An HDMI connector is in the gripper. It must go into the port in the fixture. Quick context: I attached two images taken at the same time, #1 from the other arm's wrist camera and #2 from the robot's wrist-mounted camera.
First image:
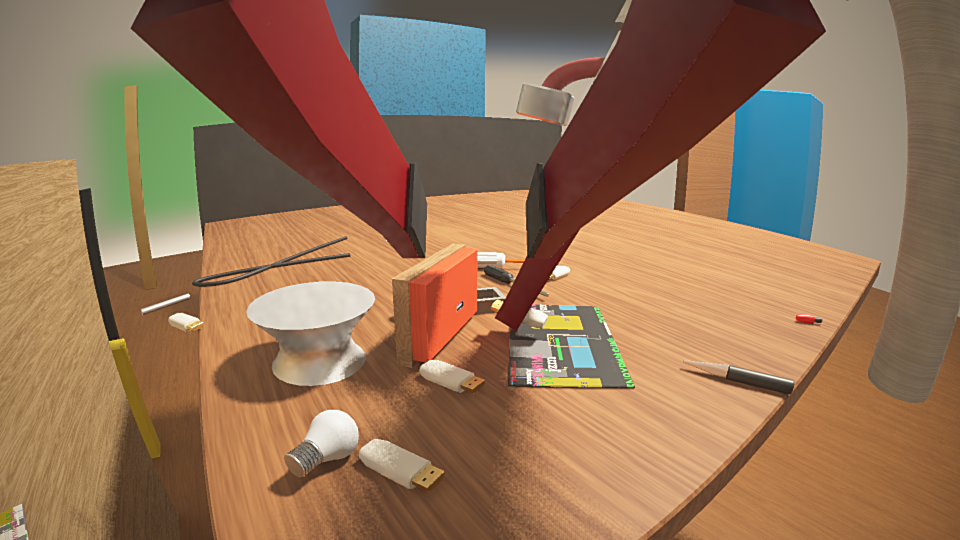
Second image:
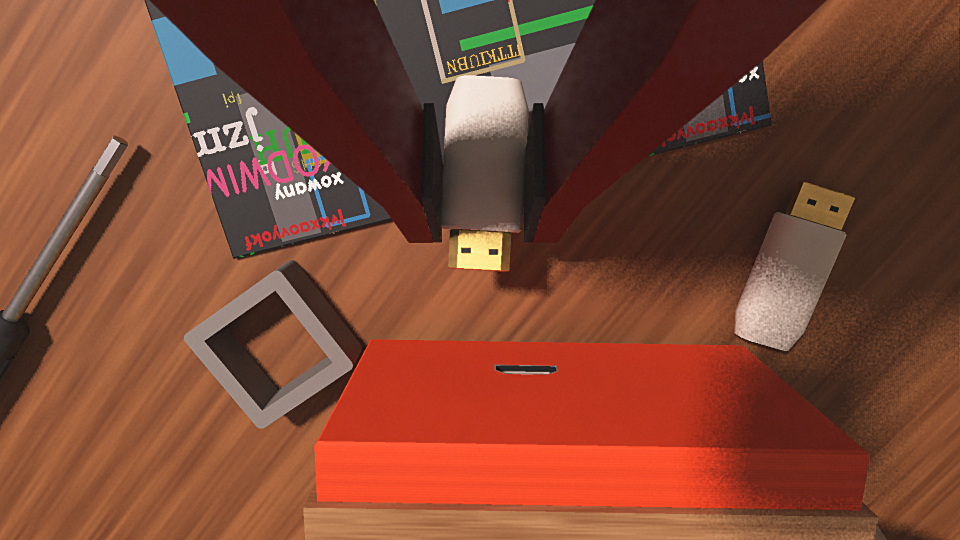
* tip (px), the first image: [494, 304]
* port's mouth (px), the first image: [460, 305]
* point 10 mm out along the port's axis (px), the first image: [472, 307]
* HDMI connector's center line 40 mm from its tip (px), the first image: [541, 320]
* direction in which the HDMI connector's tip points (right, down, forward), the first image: [-0.91, -0.31, 0.29]
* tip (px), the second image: [478, 269]
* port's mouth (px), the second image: [526, 369]
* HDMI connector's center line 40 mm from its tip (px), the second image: [488, 94]
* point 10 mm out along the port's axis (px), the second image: [527, 329]
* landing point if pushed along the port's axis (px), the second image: [477, 369]
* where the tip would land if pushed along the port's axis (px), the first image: [465, 300]
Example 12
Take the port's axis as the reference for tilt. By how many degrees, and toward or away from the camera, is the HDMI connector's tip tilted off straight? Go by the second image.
12 degrees, toward the camera.
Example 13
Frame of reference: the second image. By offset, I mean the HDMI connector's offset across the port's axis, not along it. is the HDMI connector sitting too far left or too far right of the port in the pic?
too far left
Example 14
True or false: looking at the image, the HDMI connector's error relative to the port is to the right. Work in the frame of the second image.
False
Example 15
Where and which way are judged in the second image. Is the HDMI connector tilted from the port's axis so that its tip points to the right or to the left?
left
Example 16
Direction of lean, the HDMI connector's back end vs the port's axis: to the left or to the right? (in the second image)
right
